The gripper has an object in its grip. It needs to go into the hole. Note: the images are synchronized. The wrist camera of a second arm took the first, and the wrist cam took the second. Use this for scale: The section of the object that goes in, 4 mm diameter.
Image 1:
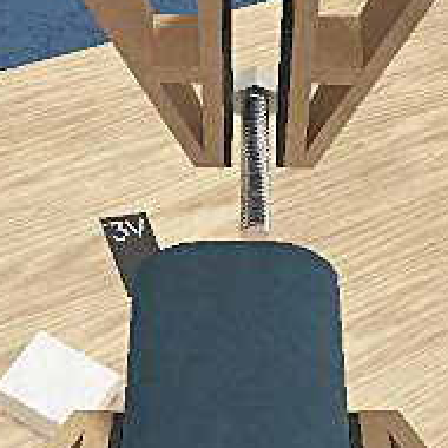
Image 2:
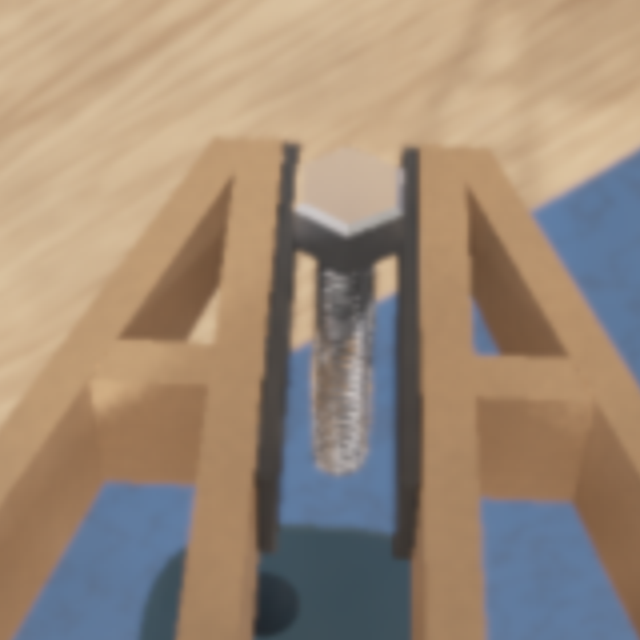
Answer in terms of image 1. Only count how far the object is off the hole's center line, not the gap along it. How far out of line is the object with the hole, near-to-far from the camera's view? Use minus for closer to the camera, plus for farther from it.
+4.4 mm

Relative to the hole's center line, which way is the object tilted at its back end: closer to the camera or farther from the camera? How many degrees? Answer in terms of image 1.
2° closer

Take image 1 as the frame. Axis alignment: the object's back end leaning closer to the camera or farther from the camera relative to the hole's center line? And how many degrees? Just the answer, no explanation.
2° closer

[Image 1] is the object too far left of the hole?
no

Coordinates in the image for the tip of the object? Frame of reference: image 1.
[254, 235]

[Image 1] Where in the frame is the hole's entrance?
[212, 294]

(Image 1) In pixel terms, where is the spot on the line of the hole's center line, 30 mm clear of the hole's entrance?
[215, 112]

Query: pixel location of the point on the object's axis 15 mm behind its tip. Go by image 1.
[254, 147]

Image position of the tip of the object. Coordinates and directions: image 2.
[339, 452]

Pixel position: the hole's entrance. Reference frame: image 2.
[264, 604]

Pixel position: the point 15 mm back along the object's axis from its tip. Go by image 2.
[344, 316]

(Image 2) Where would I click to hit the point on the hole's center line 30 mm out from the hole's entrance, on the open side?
[254, 338]

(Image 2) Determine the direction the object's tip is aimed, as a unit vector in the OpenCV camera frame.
[-0.01, 0.74, 0.68]

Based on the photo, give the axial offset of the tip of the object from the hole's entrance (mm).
12.6

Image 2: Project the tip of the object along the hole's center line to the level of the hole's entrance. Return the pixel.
[337, 553]

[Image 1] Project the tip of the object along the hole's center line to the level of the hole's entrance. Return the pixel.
[255, 316]

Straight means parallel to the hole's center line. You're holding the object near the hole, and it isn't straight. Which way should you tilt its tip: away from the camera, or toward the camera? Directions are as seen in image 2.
toward

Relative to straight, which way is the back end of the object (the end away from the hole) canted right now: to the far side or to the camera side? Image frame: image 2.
Camera side

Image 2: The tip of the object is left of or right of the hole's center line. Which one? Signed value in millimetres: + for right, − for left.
5.4

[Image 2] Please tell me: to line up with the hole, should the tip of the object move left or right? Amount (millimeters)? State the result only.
5.4 mm left

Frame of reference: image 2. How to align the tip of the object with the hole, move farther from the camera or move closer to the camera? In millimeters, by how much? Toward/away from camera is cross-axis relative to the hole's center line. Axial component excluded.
4.1 mm closer
